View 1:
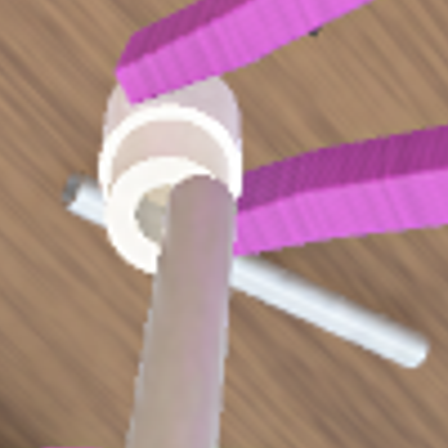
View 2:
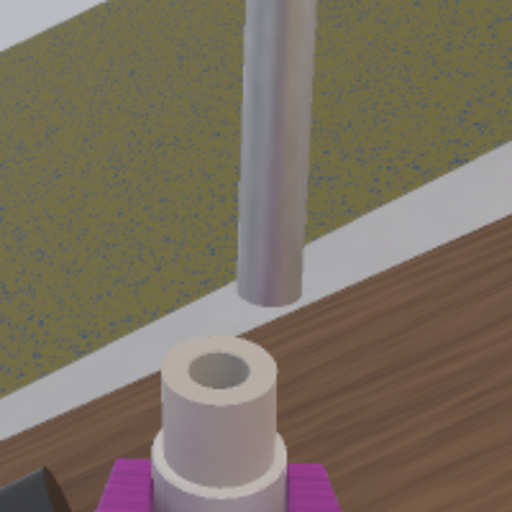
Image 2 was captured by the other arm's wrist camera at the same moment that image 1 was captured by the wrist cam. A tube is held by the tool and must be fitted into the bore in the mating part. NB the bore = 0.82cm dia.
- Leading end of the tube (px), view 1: (201, 207)
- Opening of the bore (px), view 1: (168, 216)
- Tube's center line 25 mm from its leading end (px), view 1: (189, 305)
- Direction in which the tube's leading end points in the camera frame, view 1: [0.12, -0.21, 0.97]
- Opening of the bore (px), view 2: (218, 368)
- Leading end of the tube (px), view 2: (269, 290)
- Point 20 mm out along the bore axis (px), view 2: (218, 237)
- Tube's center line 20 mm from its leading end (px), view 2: (275, 139)
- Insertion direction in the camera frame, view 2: [0.03, 0.94, 0.34]
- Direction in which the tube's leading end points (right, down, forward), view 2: [0.00, 0.95, 0.31]
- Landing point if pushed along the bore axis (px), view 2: (267, 403)
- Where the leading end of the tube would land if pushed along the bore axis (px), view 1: (201, 151)
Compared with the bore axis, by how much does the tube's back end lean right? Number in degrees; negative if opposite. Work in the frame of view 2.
1
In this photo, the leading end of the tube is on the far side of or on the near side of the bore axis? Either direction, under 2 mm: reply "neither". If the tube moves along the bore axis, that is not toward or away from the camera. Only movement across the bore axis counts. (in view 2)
Near side
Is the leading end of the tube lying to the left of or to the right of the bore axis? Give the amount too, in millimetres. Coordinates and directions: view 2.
6 mm right
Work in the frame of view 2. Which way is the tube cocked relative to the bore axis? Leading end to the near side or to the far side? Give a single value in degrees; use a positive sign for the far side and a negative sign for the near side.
-2
